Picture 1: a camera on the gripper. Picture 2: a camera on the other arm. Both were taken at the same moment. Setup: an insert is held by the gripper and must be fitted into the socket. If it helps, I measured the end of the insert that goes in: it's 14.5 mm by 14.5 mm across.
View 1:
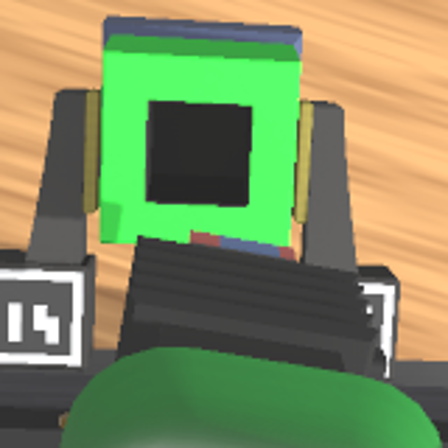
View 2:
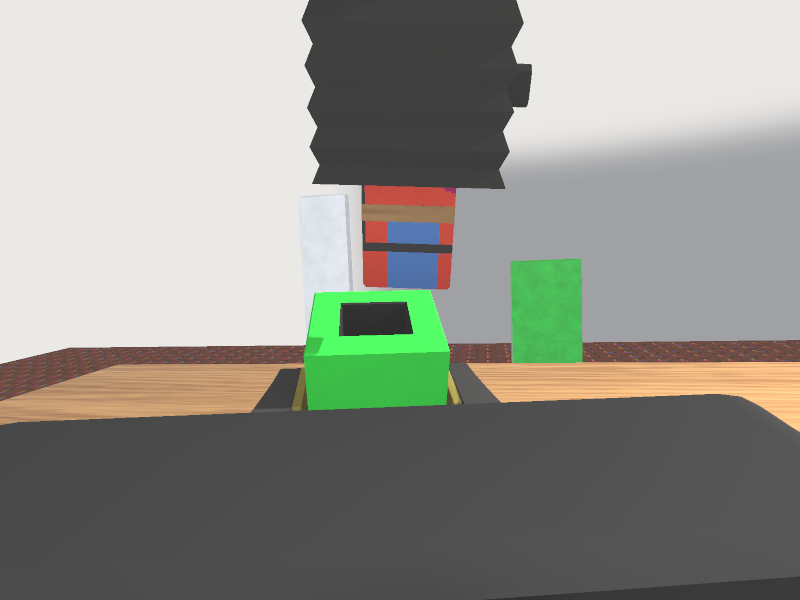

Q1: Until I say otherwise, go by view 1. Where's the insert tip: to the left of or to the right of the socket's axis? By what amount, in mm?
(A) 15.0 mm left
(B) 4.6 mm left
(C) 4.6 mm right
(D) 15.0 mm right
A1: C
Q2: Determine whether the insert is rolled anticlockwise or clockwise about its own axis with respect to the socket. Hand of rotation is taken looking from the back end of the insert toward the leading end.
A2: Clockwise
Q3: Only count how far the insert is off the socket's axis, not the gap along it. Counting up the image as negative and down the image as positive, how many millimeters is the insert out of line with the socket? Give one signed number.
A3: +15.1 mm
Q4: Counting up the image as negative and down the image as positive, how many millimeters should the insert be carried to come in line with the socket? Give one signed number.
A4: -15.1 mm
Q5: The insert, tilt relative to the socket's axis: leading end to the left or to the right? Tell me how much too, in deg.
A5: 0°
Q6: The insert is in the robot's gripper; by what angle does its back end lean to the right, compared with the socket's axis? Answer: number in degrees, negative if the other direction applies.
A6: 0
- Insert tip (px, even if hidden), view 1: (232, 286)
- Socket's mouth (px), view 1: (198, 154)
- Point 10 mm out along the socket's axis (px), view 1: (197, 169)
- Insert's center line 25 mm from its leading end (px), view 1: (236, 349)
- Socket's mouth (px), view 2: (375, 317)
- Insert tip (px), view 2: (407, 272)
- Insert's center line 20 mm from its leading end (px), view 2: (410, 158)
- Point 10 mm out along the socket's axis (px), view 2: (374, 276)
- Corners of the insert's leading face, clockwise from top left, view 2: (373, 257), (444, 259), (447, 289), (365, 286)
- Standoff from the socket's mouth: 16.9 mm
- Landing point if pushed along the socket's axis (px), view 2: (406, 352)
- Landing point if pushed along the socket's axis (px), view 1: (230, 252)
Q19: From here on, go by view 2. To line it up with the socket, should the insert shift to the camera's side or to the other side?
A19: the other side
